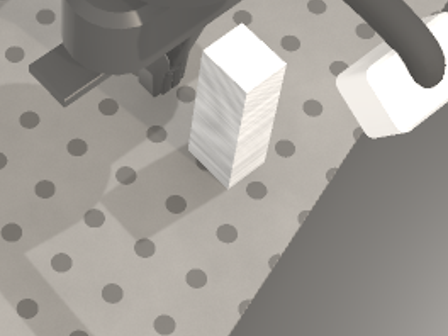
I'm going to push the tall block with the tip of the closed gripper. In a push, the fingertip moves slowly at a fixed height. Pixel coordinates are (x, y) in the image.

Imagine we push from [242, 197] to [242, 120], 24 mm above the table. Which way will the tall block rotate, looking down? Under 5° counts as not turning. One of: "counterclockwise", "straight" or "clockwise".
counterclockwise
